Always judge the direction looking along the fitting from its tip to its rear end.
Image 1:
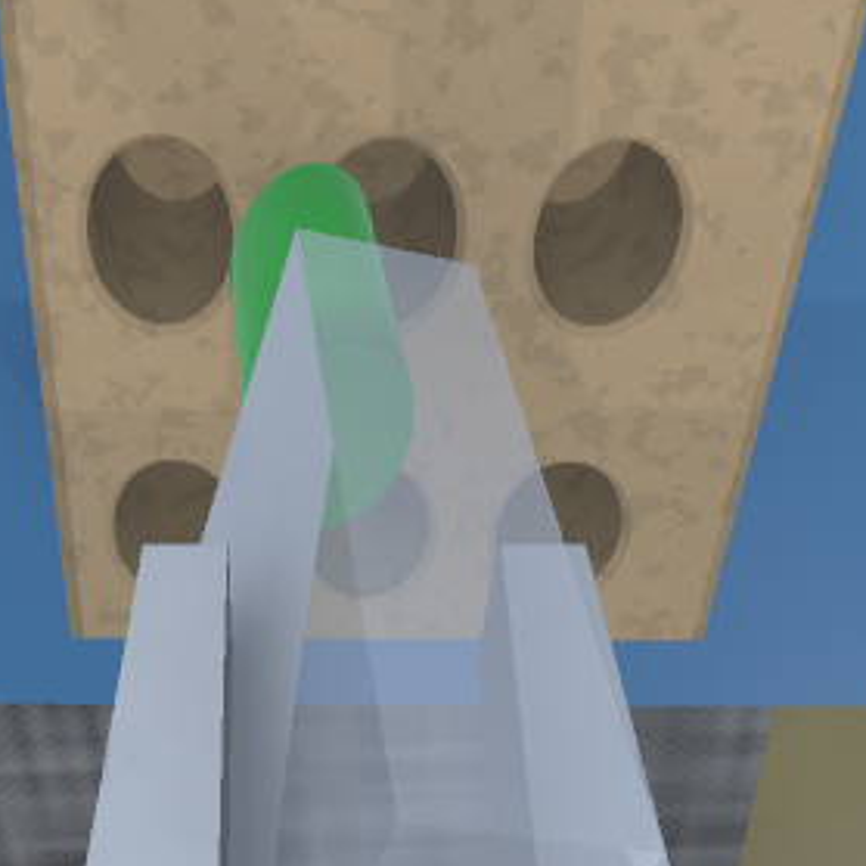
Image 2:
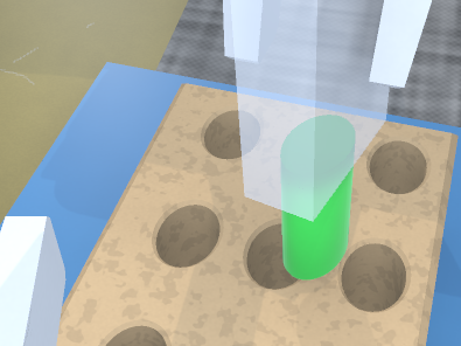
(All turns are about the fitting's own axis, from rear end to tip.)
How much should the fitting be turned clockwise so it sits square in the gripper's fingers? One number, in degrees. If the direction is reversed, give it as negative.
+15.3

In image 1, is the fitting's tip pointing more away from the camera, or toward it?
away

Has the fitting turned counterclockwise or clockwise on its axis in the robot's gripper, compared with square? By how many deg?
counterclockwise, 15.3°
